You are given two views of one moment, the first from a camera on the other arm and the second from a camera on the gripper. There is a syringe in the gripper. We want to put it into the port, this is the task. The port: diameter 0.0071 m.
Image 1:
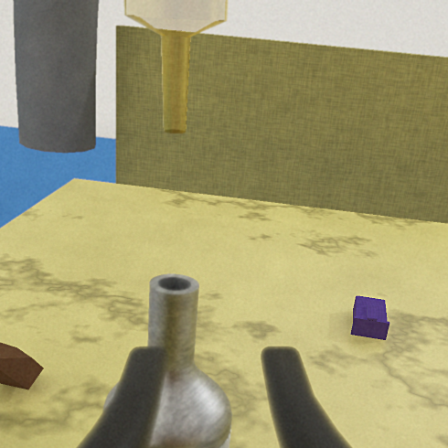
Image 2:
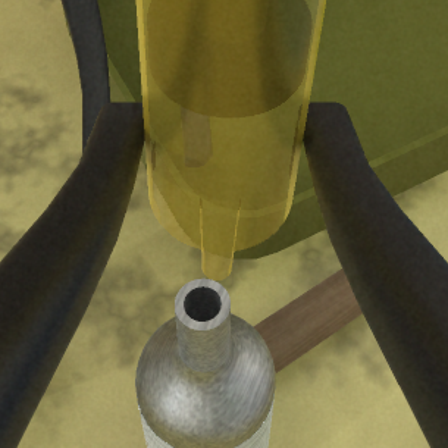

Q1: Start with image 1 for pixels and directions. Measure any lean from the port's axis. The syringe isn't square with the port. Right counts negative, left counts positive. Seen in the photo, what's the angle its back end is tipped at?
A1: 2°
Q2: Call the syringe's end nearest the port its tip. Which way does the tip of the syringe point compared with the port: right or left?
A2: Right
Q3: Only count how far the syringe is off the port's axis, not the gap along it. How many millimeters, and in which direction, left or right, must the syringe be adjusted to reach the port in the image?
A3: 1 mm, right
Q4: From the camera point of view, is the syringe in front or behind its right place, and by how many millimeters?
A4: Behind, 9 mm
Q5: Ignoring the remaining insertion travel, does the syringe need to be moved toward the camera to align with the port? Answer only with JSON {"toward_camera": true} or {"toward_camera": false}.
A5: {"toward_camera": true}
